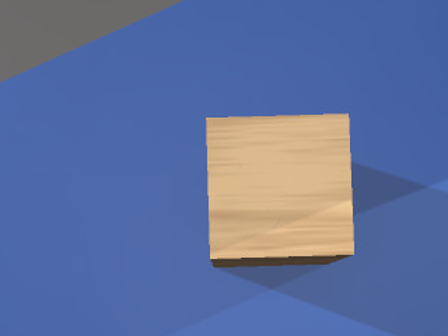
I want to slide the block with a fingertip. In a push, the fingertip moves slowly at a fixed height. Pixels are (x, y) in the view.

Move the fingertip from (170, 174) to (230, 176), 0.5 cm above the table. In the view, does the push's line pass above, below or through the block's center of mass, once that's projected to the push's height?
Above it

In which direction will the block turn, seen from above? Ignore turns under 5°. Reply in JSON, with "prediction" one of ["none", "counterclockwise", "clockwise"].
{"prediction": "clockwise"}
